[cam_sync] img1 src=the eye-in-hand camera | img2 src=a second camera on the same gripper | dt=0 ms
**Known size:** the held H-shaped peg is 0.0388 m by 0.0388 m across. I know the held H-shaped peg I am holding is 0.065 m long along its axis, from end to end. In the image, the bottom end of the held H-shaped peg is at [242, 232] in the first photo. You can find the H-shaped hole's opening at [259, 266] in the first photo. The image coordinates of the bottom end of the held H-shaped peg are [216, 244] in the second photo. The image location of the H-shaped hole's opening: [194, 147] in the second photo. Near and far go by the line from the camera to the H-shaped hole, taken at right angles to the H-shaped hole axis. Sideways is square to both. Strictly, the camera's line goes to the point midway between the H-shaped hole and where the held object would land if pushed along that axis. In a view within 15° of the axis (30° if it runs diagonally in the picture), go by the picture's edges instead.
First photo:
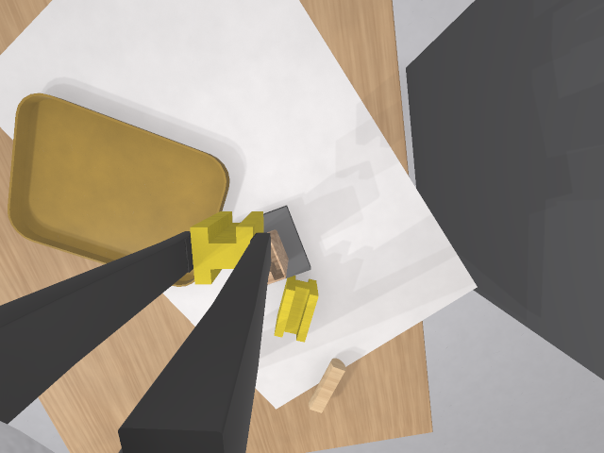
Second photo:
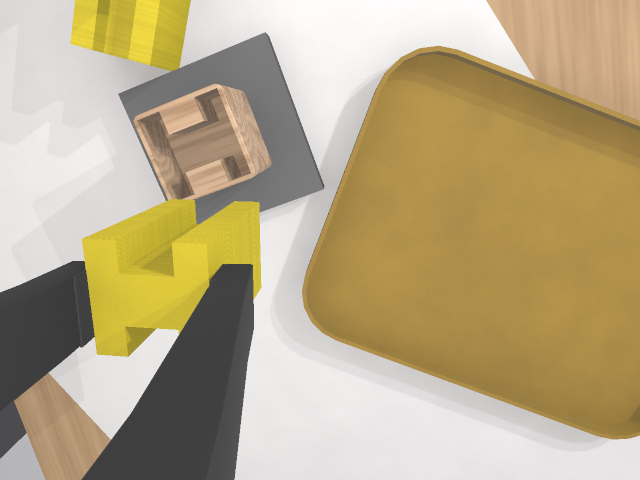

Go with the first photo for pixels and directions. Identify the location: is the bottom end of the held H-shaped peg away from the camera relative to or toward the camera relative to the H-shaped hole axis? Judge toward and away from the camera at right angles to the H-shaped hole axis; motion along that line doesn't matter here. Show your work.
The first photo: tip at [242, 232], H-shaped hole at [259, 266]
The second photo: tip at [216, 244], H-shaped hole at [194, 147]
Let g be the gap along the axis, d the offset away from the first photo's camera, and s the offset to the right in the first photo
s ≈ -31.7 mm
In the first photo it looks -23.6 mm out along the axis: 0.44 g + 0.89 d + 0.13 s = -23.6
In the second photo it looks 0.0 mm out along the axis: 0.31 g - 0.63 d + 0.71 s = 0.0
Solving: g = 14.0 mm, d = -28.8 mm
Answer: toward
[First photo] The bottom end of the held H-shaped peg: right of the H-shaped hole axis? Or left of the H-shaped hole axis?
left
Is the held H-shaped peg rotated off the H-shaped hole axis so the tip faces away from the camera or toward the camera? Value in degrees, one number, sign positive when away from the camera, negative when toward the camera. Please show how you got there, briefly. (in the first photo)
If it were straight, the held H-shaped peg would be seen about 21° from end-on
It's seen about 18° from end-on
Its rear end leans 21 - 18 = 3° toward the camera, so its tip points away from the camera
Answer: 3
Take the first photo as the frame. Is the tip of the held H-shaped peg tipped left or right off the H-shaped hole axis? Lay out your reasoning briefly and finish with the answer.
Tip at [242, 232]
50 mm back along its center line: [229, 249]
If it were straight, that would be at [225, 250]
The difference has a component of 2.5 px right
At about 1.43 px/mm, that's 2.5 / 1.43 = 1.7 mm
Its rear end leans asin(1.7 / 50) = 2° that way, so its tip points left
Answer: left
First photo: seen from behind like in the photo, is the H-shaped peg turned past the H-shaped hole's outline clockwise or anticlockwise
clockwise
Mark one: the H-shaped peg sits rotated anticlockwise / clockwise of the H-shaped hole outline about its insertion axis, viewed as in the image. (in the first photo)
clockwise
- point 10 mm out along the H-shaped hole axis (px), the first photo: [257, 271]
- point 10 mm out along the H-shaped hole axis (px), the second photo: [187, 148]
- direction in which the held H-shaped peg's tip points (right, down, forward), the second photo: [0.11, -0.27, 0.96]
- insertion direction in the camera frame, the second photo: [0.06, -0.25, 0.97]
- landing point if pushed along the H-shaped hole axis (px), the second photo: [224, 236]
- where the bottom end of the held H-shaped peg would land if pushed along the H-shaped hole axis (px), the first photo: [246, 228]
